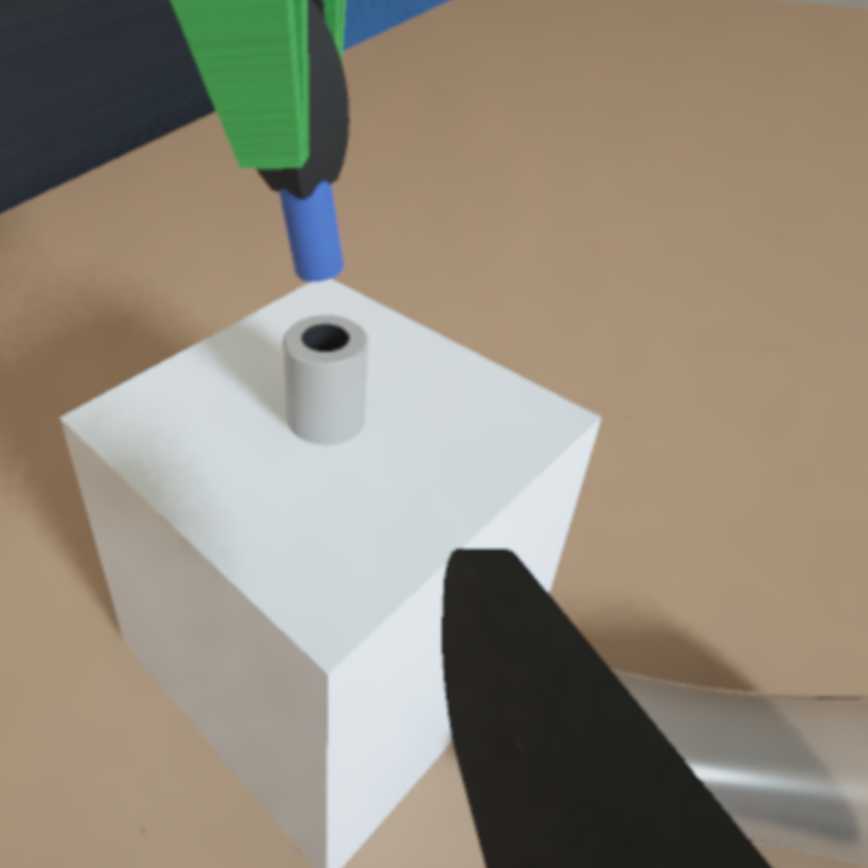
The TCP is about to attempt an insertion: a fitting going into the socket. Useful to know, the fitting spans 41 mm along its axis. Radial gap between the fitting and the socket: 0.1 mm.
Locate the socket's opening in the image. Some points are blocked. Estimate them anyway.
(325, 337)

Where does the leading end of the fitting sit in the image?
(319, 269)

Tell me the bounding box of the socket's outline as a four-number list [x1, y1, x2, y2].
[301, 323, 349, 352]

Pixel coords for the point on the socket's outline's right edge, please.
(350, 337)

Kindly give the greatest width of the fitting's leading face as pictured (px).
47 px

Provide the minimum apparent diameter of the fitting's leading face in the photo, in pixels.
24 px

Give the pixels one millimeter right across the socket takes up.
5.9

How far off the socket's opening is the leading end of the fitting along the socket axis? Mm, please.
11.5 mm

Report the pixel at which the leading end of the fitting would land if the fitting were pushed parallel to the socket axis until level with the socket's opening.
(319, 326)

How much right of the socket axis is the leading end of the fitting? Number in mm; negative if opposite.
-1.0

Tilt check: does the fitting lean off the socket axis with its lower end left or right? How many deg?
Right, 8 deg

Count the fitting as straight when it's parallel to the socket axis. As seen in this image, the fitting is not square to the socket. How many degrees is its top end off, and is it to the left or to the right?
8 degrees, to the left

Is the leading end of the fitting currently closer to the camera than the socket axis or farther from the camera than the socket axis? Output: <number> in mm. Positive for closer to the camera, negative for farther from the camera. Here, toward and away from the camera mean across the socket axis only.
-3.2

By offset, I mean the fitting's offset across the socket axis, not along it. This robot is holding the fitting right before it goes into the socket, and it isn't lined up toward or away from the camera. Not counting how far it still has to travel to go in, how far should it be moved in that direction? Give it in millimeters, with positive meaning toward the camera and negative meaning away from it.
+3.2 mm

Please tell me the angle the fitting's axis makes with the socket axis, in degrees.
8 deg
